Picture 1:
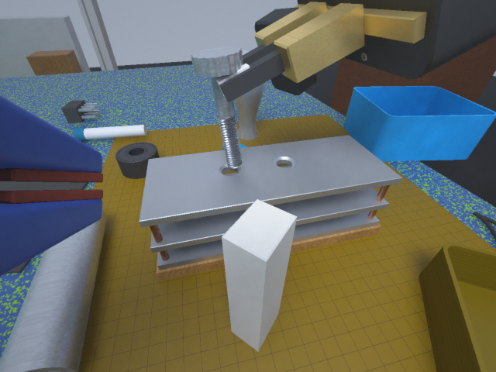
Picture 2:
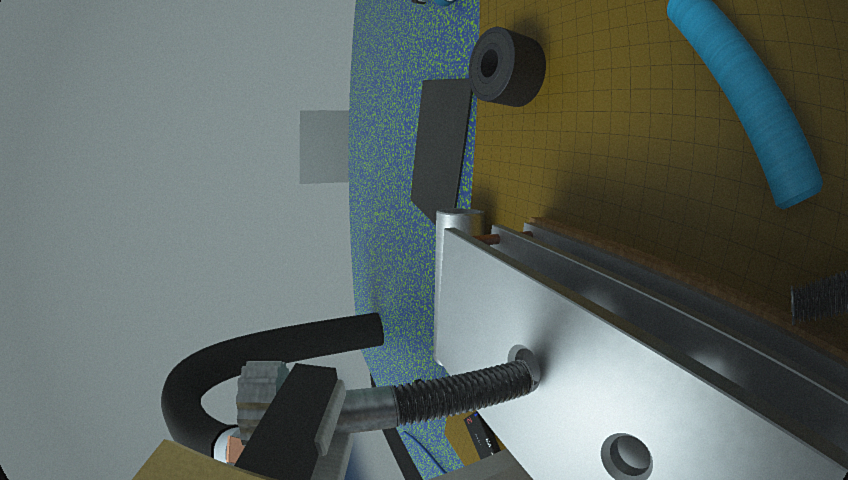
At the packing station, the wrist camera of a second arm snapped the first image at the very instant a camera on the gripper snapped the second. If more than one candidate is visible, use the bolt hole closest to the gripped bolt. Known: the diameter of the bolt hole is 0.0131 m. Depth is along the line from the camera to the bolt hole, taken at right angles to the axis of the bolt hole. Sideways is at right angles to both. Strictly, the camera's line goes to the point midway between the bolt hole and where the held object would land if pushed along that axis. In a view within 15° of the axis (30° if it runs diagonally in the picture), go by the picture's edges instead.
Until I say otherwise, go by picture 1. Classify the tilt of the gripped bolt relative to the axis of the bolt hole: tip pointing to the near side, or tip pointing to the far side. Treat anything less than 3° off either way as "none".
none
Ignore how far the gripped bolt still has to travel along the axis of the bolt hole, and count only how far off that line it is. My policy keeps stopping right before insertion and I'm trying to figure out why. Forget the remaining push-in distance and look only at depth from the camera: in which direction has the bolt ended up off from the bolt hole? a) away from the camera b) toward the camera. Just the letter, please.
a
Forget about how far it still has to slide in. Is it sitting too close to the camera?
No
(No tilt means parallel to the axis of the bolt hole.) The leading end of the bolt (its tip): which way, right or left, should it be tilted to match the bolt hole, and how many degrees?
Left, 6°
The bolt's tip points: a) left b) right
b
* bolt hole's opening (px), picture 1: (229, 169)
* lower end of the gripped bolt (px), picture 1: (234, 164)
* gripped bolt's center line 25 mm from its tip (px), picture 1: (229, 135)
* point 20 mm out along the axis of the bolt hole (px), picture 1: (228, 146)
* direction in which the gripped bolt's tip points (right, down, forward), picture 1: [0.10, 0.77, 0.64]
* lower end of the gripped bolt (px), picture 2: (523, 377)
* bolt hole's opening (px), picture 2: (522, 368)
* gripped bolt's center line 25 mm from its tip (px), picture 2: (447, 396)
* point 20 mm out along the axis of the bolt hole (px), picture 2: (469, 388)
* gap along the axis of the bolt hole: 3 mm
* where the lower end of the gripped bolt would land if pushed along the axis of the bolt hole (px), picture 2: (531, 373)
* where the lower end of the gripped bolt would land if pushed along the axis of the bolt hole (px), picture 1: (234, 167)
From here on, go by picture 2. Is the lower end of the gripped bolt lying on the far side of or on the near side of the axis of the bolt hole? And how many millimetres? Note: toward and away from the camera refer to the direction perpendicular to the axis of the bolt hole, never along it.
near side, 3 mm
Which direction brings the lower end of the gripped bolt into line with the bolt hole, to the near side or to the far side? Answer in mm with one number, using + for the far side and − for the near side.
3
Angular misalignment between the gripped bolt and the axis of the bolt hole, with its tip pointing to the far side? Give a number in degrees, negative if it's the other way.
-3
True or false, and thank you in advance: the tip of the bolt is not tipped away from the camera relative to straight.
True
